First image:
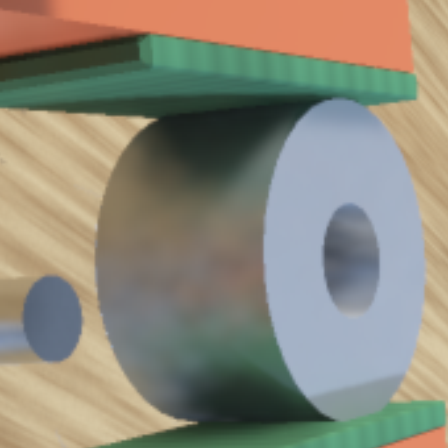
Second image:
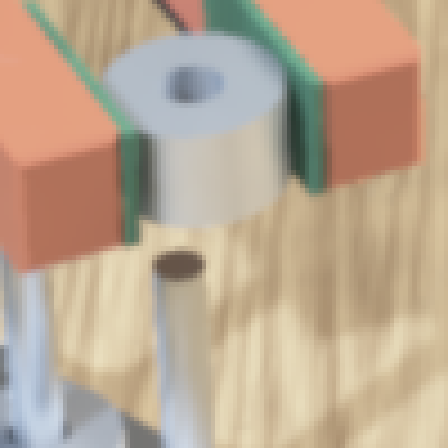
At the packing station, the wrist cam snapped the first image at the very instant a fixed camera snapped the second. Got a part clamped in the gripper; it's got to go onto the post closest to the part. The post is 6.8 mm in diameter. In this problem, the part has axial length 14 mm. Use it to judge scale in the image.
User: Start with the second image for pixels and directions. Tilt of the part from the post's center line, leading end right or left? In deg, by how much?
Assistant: 1 deg right
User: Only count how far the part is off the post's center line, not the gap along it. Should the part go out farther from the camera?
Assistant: No
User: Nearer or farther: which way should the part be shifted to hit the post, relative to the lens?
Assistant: Nearer
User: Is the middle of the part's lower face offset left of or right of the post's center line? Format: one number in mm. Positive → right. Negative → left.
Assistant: 3.2
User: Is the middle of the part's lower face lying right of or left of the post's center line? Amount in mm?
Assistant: 3.2 mm right
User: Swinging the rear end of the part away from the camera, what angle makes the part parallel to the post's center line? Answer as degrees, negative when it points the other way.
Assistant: 1
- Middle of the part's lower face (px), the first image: (192, 267)
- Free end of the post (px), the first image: (53, 318)
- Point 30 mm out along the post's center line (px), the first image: (396, 300)
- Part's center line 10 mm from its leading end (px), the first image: (308, 262)
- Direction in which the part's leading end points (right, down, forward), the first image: [-0.92, 0.03, 0.40]
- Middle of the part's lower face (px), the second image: (199, 175)
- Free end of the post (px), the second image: (178, 265)
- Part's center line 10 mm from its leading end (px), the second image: (194, 108)
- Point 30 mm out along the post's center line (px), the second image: (167, 64)
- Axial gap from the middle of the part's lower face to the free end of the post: 12.9 mm
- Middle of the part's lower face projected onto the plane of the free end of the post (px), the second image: (204, 260)
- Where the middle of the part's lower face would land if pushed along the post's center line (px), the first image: (54, 276)
